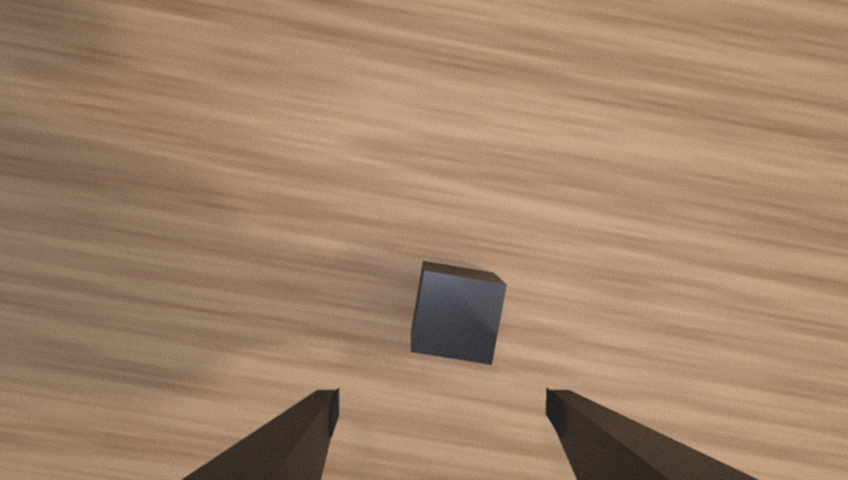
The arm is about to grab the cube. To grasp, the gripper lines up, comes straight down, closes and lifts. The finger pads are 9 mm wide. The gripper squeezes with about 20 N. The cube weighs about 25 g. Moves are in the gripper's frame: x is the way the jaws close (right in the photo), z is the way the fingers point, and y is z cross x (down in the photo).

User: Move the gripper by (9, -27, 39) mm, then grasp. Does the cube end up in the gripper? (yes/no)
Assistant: yes
